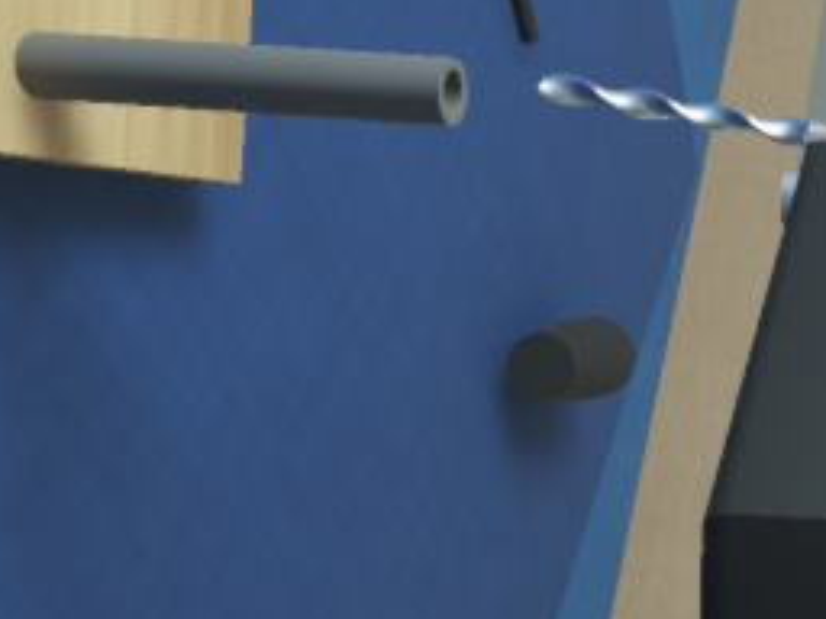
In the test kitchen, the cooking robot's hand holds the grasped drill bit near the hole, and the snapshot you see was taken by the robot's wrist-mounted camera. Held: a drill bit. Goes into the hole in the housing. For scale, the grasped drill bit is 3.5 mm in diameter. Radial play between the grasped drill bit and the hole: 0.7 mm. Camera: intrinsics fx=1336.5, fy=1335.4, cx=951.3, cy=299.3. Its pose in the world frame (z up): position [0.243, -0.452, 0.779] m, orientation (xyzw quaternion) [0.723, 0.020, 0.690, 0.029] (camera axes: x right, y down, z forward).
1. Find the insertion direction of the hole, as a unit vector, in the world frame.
[0.00, 0.00, -1.00]

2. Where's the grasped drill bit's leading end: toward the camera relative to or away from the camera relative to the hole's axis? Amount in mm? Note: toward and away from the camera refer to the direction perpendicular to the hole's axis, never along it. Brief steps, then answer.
Leading end at (543, 84), hole at (453, 92)
Gap along the axis ≈ 9.6 mm
Pushed straight in, it lands at (460, 79)
Its miss has a component of 7.2 px away from the camera
Scale that way ≈ 3.77 px/mm
Offset = 7.2 / 3.77 = 1.9 mm
Final answer: away, 1.9 mm

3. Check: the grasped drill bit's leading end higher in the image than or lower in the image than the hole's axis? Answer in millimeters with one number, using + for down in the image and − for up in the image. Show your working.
Leading end at (543, 84), hole at (453, 92)
Gap along the axis ≈ 9.6 mm
Pushed straight in, it lands at (460, 79)
Its miss has a component of 13.0 px up in the image
Scale that way ≈ 8.99 px/mm
Offset = 13.0 / 8.99 = 1.4 mm
Final answer: -1.4

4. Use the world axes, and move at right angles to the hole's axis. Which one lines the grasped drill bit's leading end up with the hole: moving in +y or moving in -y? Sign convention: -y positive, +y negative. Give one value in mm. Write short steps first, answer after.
Move down in the image ≈ 1.4 mm, along [0.12, -0.99, 0.00]
Move away from the camera ≈ -1.9 mm, along [0.99, 0.12, 0.00]
y: 1.4 × -0.99 + -1.9 × 0.12 = -1.6 mm
Final answer: 1.6

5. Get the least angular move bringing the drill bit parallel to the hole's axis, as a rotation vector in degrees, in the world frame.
[-7, -4, 0]

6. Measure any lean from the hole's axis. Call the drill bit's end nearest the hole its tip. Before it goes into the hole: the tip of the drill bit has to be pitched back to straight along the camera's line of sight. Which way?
Away from the lens

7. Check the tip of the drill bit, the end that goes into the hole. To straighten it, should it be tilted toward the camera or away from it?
Away from it

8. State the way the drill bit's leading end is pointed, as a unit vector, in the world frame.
[-0.08, 0.11, -0.99]

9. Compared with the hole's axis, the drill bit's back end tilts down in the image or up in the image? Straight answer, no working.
down
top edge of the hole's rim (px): (453, 69)
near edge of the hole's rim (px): (444, 91)
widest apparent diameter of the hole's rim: 44 px
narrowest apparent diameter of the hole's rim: 19 px
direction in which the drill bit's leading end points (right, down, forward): [-0.98, -0.18, -0.03]
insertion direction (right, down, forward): [-1.00, -0.07, 0.05]
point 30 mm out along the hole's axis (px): (718, 109)
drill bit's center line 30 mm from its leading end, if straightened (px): (808, 101)
